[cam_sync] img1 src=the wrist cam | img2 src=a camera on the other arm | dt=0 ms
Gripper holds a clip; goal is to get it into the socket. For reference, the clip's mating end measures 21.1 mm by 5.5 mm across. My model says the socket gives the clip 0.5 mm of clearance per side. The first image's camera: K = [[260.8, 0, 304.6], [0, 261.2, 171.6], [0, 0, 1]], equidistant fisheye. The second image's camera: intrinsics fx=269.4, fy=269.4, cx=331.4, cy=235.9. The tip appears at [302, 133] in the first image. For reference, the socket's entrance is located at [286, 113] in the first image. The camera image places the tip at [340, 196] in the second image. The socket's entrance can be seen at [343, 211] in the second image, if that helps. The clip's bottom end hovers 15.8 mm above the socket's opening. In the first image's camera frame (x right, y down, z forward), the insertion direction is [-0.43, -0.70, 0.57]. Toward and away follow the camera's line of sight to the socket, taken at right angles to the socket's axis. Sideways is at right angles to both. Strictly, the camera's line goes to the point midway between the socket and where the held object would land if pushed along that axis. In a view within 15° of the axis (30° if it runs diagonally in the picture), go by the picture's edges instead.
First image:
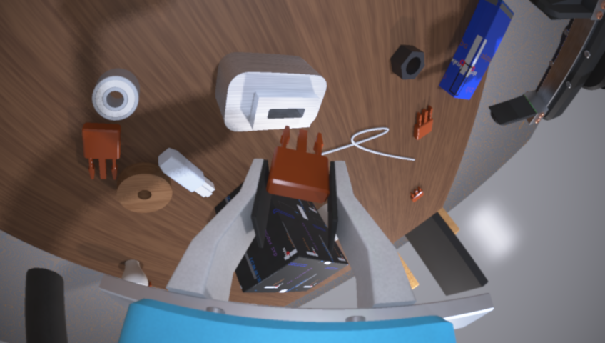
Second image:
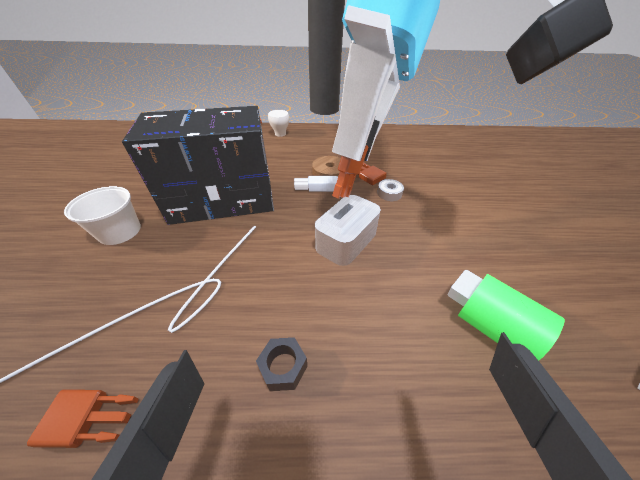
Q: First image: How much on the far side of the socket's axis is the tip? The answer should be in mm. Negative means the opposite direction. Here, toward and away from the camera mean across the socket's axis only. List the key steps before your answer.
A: The first image: tip at [302, 133], socket at [286, 113]
The second image: tip at [340, 196], socket at [343, 211]
Let g be the gap along the axis, d the offset away from the first image's camera, and s the offset to the right in the first image
s ≈ 0.9 mm
In the first image it looks 13.1 mm out along the axis: 0.67 g + 0.74 d = 13.1
In the second image it looks -3.1 mm across the axis (right is positive): -0.98 d + 0.17 s = -3.1
Solving: g = 15.9 mm, d = 3.3 mm
Answer: +3.3

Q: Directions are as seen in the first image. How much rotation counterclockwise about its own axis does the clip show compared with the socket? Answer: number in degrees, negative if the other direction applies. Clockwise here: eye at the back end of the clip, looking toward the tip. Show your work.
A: Across its tip, its midline runs from [284, 129] to [320, 137]
Matched to the socket, that would run from [284, 128] to [320, 137]
So it's rolled about 2° counterclockwise
Answer: +2

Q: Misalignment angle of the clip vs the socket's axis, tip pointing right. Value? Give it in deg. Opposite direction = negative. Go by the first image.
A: +21

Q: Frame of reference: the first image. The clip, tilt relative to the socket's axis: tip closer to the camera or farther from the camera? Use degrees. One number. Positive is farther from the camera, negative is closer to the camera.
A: +20

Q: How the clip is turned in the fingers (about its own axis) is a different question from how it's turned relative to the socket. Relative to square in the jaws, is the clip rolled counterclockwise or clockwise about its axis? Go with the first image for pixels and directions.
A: Clockwise
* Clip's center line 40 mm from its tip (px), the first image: [297, 190]
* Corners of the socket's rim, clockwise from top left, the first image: [269, 108], [305, 108], [302, 117], [266, 119]
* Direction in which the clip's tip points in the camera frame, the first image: [0.04, -0.68, 0.73]
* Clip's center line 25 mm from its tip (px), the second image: [351, 164]
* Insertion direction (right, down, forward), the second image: [-0.02, 0.71, 0.71]
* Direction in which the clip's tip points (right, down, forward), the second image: [-0.29, 0.89, 0.34]
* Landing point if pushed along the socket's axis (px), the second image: [339, 212]
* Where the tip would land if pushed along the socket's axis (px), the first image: [290, 116]
